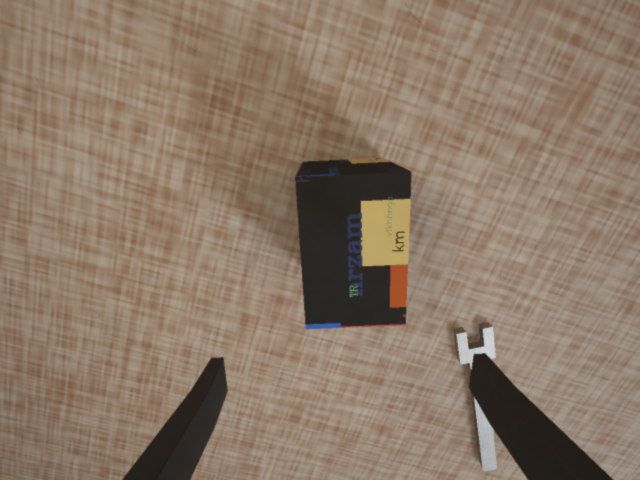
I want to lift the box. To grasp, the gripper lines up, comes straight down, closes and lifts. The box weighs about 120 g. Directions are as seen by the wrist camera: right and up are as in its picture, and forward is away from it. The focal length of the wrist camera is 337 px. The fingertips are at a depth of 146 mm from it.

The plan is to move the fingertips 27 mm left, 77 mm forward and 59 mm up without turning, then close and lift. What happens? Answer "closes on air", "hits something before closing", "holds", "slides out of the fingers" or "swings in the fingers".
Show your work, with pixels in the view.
Open fingertips: [218, 239] and [378, 236]
Their height above the table: 50 mm
Way in: a finger hits the box at [398, 239].
Answer: hits something before closing

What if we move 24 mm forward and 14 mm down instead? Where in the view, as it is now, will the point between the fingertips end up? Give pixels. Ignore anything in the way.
[344, 381]

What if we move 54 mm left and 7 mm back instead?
[217, 379]
